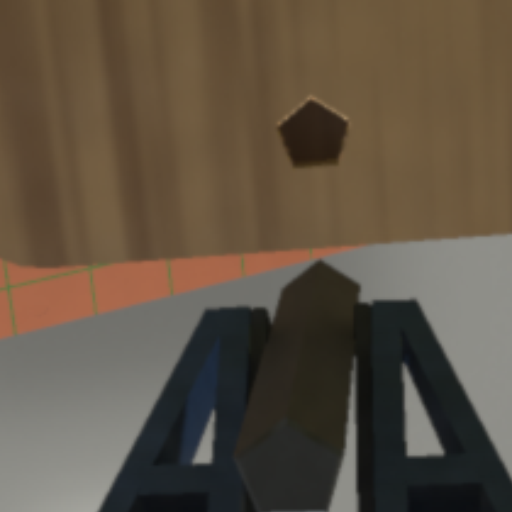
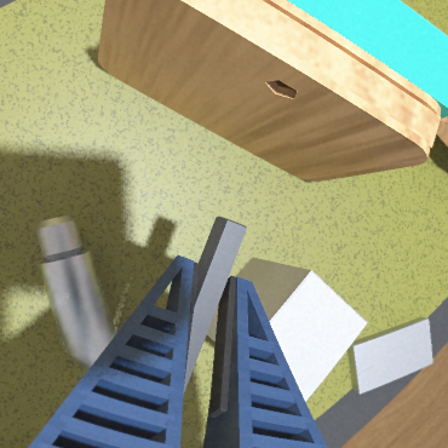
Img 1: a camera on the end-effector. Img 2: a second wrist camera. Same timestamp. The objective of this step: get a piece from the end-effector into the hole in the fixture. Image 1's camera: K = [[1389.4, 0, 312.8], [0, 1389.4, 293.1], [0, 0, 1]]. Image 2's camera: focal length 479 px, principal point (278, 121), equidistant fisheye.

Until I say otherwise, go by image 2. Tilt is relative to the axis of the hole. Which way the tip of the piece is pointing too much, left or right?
It points too much to the left.

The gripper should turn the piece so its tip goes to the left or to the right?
So the tip goes to the right.

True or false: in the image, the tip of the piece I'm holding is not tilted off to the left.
False

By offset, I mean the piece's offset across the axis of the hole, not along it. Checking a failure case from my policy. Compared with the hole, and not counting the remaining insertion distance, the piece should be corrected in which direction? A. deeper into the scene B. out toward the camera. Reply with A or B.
A

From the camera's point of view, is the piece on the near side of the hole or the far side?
The near side.

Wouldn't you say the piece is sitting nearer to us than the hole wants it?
Yes

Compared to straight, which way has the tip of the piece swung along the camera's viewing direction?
Toward the camera

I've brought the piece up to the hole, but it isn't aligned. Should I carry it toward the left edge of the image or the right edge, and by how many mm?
The left edge, 2.5 mm
